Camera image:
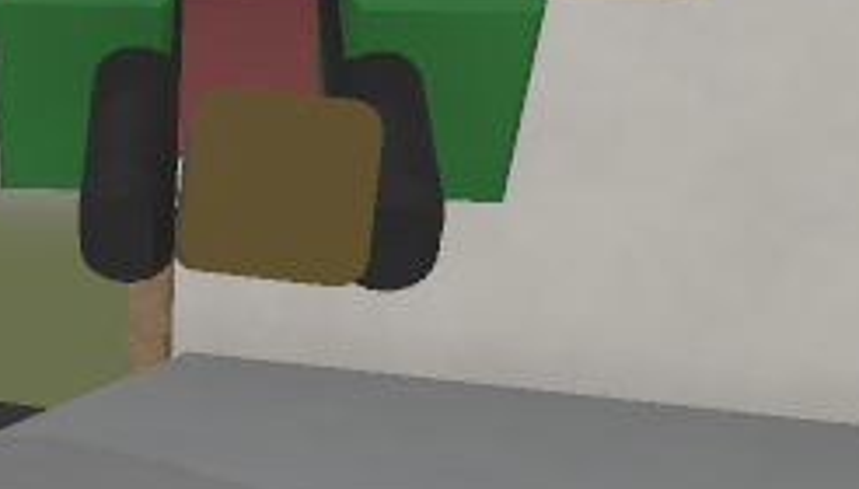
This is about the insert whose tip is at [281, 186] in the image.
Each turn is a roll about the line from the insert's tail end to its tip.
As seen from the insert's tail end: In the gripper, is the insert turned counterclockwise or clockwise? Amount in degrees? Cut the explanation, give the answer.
5° counterclockwise
